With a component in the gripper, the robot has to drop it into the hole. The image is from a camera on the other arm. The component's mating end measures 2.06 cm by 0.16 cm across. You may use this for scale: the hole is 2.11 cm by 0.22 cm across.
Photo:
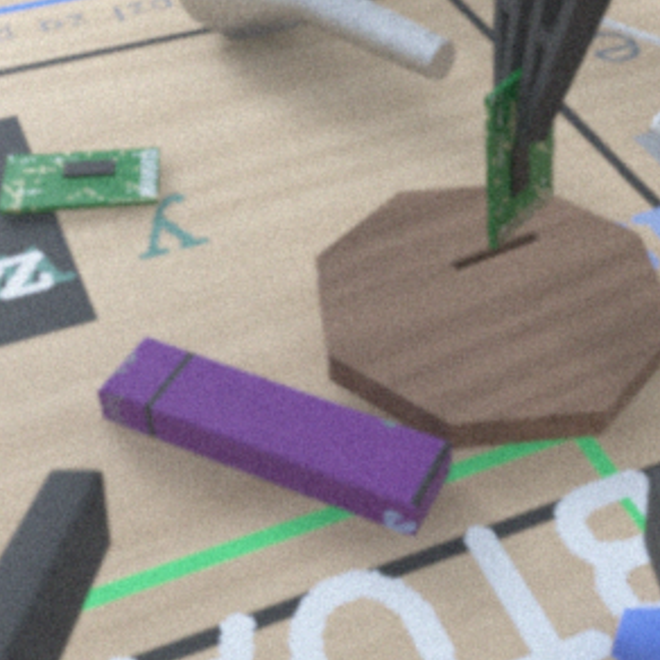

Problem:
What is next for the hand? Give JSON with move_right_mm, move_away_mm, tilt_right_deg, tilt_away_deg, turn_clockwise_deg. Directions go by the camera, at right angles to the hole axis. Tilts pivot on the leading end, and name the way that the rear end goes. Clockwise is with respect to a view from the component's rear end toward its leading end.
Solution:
{"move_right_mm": -4.4, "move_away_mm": 2.5, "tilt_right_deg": 5, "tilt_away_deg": 1, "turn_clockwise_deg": 20}
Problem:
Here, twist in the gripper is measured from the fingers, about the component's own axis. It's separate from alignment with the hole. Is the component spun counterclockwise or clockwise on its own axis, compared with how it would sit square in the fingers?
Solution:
Counterclockwise
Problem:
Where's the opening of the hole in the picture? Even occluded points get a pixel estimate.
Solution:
(497,250)
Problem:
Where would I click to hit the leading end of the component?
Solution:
(521,222)
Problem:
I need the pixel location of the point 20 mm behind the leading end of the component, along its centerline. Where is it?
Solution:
(521,141)
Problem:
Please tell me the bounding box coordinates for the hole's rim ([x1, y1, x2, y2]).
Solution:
[452, 232, 541, 269]
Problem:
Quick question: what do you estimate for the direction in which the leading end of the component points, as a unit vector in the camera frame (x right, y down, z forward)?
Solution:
[0.08, 0.71, 0.70]
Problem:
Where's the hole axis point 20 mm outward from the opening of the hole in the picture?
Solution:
(504,173)
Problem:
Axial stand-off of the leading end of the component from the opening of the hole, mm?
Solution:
10.0 mm
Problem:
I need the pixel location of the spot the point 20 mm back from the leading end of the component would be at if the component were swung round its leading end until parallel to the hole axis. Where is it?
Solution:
(530,140)
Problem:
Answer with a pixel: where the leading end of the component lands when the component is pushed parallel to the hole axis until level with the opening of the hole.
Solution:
(517,259)
